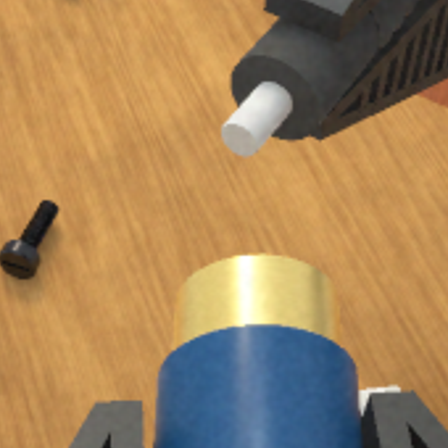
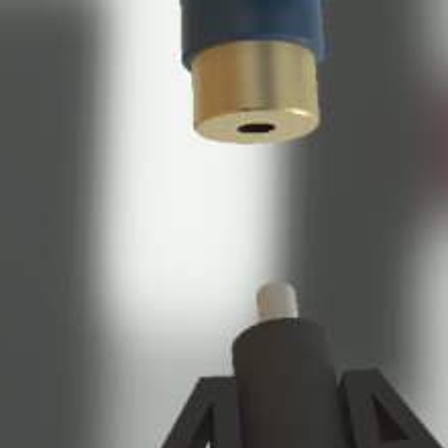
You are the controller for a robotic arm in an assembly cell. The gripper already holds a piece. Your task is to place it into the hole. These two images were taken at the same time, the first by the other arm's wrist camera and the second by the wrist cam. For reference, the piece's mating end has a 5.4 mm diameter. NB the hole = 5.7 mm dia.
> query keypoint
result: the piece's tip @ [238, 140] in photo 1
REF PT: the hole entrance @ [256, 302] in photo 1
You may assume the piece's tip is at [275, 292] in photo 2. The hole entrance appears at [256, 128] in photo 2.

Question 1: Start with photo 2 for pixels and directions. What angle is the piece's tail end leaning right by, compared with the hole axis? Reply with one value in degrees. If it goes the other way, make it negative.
3
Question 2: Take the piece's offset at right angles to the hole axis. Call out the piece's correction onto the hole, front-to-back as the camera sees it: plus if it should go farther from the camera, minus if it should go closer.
-2.3 mm
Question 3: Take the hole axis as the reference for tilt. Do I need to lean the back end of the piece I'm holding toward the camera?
No.
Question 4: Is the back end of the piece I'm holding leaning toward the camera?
Yes.
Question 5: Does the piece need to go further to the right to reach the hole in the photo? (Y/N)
N
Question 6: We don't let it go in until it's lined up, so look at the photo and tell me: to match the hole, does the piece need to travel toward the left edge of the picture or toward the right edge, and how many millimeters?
Toward the left edge, 1.7 mm
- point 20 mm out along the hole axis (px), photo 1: [254, 173]
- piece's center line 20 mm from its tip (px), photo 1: [312, 53]
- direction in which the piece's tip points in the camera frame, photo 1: [-0.59, 0.48, -0.65]
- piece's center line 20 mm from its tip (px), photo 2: [288, 414]
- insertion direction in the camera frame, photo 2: [-0.01, -0.92, 0.39]
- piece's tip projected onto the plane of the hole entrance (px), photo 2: [267, 132]
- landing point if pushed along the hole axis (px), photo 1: [239, 291]
